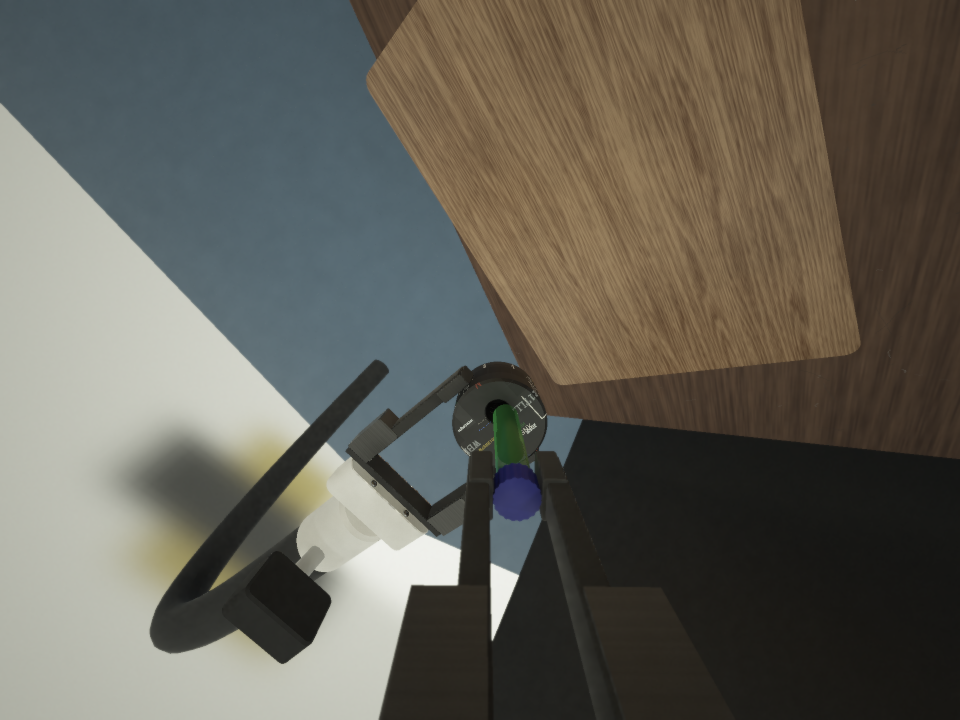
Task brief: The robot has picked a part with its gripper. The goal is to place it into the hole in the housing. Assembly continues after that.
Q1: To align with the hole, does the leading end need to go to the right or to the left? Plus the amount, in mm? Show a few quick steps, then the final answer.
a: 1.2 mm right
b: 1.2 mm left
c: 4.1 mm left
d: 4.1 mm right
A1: Leading end at (505, 415), hole at (498, 412)
Gap along the axis ≈ 5.3 mm
Pushed straight in, it lands at (504, 412)
Its miss has a component of 6.6 px to the right
Scale that way ≈ 1.62 px/mm
Offset = 6.6 / 1.62 = 4.1 mm
Answer: c
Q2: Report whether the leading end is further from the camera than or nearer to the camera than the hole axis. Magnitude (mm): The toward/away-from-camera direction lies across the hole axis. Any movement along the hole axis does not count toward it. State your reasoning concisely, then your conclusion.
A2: Leading end at (505, 415), hole at (498, 412)
Gap along the axis ≈ 5.3 mm
Pushed straight in, it lands at (504, 412)
Its miss has a component of 1.1 px further from the camera
Scale that way ≈ 1.52 px/mm
Offset = 1.1 / 1.52 = 0.7 mm
Answer: further, 0.7 mm
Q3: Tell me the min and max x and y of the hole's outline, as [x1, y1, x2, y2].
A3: [485, 400, 510, 423]
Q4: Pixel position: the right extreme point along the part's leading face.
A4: (516, 414)
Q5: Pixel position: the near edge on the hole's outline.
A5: (496, 400)
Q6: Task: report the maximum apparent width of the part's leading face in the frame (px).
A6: 22 px
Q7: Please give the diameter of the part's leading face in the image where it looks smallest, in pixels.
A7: 21 px
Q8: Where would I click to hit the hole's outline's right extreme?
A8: (510, 410)
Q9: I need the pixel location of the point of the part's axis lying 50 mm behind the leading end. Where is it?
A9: (511, 455)
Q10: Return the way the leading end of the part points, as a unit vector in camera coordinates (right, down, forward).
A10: [0.01, -0.23, 0.97]
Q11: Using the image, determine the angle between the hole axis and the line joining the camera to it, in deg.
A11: 21 deg
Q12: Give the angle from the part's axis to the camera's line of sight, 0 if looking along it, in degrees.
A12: 22 deg
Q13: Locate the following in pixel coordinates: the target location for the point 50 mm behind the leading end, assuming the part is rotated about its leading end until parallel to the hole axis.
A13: (511, 455)
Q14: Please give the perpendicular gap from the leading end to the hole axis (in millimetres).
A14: 4.1 mm
